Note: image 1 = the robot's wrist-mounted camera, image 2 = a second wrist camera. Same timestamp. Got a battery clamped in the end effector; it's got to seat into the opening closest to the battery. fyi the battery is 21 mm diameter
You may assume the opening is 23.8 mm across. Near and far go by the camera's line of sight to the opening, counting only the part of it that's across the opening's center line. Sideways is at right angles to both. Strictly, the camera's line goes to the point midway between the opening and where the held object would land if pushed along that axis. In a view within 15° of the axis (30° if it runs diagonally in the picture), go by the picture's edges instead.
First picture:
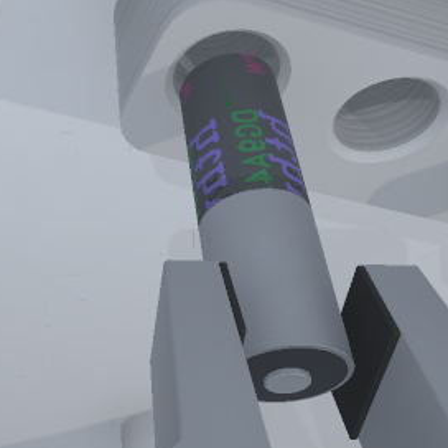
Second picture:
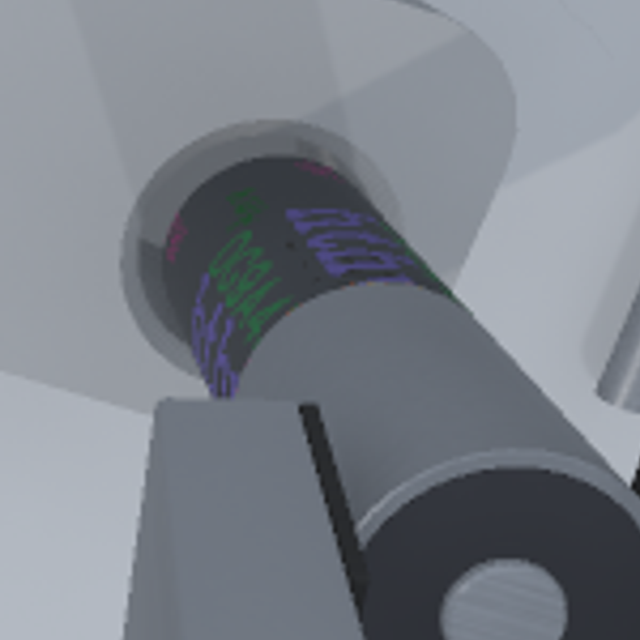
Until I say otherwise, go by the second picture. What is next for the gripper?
It's lined up and straight, so slide it straight in.
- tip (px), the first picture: (226, 90)
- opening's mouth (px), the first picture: (227, 80)
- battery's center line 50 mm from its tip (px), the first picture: (265, 275)
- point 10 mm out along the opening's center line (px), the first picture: (233, 111)
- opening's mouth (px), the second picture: (262, 257)
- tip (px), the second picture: (270, 259)
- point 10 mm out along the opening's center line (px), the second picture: (283, 290)
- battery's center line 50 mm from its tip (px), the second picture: (410, 473)
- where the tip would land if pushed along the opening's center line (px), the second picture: (265, 252)
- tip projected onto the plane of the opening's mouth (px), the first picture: (225, 82)
